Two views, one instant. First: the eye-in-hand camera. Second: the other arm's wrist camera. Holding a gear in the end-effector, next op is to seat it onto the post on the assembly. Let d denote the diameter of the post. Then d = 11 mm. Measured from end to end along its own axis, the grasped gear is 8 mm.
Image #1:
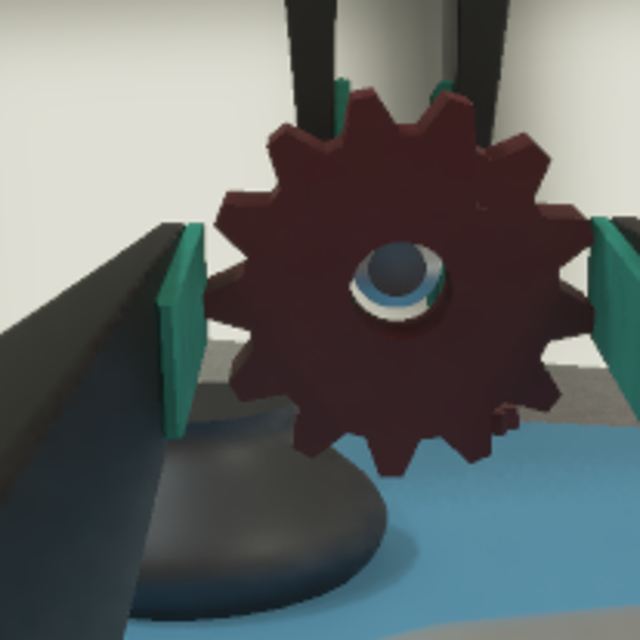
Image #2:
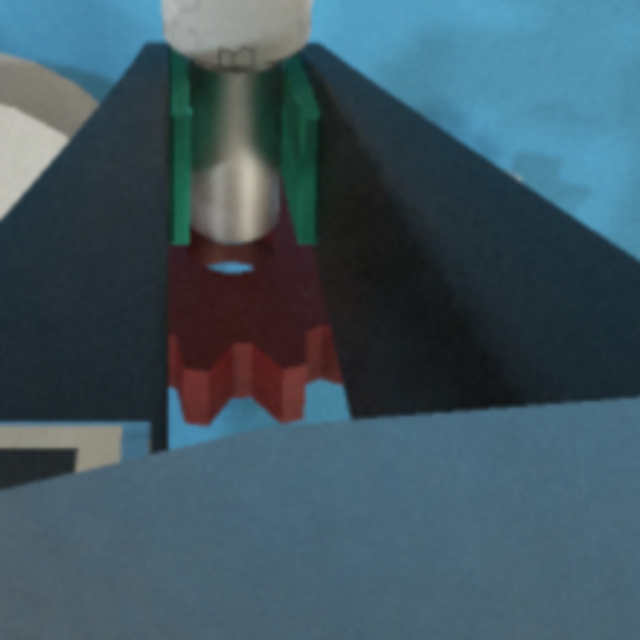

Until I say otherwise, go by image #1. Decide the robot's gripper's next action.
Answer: It's lined up and straight, so slide it straight on.
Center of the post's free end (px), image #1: [397, 268]
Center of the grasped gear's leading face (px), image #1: [397, 273]
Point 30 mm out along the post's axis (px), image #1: [416, 345]
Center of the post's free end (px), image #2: [232, 226]
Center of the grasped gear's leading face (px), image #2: [230, 241]
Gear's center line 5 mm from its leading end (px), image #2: [230, 273]
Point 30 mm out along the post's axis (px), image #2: [228, 407]
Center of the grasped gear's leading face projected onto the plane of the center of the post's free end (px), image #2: [231, 226]
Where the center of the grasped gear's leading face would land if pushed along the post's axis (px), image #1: [395, 268]
